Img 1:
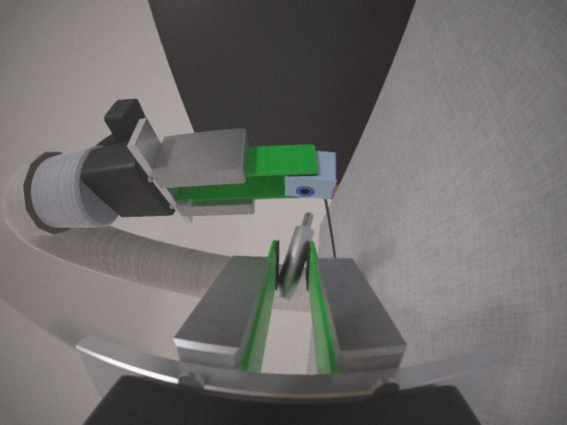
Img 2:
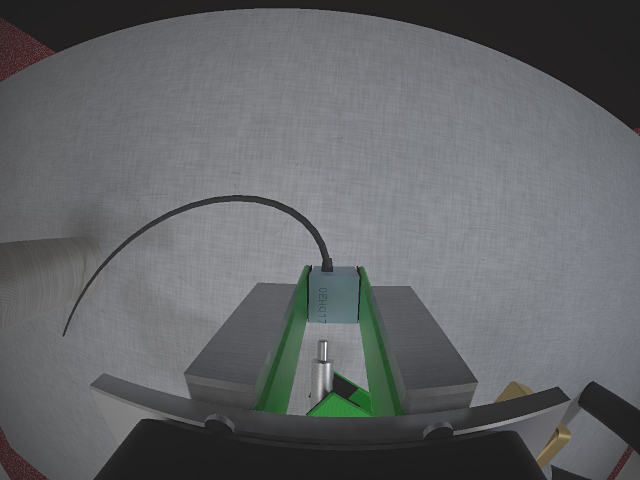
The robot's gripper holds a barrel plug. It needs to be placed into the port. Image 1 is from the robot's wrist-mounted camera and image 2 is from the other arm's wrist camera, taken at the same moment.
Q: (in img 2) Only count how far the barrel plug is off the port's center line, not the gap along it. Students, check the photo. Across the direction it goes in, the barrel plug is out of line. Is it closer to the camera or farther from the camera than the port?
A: Farther
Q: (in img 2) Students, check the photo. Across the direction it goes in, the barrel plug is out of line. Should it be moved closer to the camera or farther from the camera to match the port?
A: Closer
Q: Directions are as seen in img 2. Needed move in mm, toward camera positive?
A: 3.7 mm
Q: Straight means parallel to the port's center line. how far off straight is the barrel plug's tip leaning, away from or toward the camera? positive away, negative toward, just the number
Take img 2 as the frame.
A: +12°
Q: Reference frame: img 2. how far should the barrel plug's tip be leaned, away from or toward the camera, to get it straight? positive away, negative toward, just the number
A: -12°
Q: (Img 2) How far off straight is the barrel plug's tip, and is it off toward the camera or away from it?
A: 12°, away from the camera
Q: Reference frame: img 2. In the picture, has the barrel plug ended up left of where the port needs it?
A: Yes
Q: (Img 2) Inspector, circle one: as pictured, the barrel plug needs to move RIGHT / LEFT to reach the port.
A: Right
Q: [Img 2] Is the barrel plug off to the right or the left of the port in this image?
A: The left
